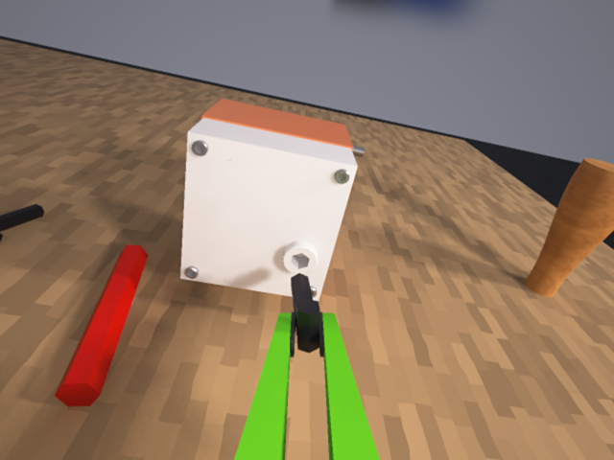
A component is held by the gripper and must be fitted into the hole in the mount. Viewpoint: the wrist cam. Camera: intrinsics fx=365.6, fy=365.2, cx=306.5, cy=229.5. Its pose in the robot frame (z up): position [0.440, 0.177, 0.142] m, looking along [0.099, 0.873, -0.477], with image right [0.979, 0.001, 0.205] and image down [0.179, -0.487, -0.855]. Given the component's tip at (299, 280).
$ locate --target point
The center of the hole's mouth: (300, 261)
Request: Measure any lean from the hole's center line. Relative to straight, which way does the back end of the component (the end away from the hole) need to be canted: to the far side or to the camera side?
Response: Far side
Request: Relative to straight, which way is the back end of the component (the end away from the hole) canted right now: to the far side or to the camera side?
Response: Camera side
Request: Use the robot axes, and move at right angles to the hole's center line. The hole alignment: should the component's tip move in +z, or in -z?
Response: +z
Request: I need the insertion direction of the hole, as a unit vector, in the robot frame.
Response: [0.00, 1.00, 0.00]
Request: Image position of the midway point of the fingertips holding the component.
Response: (306, 319)
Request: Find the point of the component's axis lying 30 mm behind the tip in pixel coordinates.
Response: (306, 324)
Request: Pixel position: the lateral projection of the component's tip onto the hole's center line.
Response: (299, 277)
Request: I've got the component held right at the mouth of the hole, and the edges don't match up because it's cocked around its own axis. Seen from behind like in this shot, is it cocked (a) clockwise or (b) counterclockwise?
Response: b
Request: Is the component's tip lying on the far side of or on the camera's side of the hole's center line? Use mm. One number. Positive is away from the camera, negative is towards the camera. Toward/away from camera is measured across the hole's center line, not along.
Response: 1.7
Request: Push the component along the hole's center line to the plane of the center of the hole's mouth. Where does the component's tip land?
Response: (299, 264)
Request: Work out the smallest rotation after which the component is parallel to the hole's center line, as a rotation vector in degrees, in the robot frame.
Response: [6, 0, -5]
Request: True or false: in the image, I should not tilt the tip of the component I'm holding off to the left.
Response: True
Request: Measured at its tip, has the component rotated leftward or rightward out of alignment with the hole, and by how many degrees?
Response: Leftward, 5.9°
